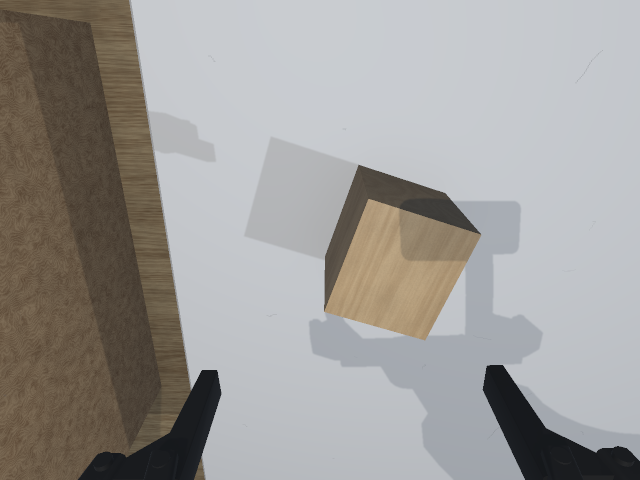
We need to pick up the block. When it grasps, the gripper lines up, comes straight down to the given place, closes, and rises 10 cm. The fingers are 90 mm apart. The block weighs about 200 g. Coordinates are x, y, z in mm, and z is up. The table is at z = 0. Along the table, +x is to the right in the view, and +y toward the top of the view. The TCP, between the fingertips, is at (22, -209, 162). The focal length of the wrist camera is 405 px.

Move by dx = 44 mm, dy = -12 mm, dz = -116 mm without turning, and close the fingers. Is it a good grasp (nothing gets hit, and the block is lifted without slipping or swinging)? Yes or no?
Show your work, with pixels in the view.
Open fingertips: (339, 260) and (487, 257)
Their height above the table: 47 mm
Way in: a finger hits the block at (340, 290).
Answer: No

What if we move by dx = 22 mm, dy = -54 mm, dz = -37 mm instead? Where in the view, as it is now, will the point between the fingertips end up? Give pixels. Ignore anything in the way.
(389, 411)

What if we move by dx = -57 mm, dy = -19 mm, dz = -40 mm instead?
(219, 347)

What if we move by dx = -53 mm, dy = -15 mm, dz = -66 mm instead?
(239, 307)

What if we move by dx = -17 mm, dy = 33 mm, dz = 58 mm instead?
(277, 475)

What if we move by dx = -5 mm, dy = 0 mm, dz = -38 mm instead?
(334, 315)

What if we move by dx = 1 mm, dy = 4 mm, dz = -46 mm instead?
(348, 297)

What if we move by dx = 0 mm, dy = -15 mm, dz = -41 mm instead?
(345, 338)
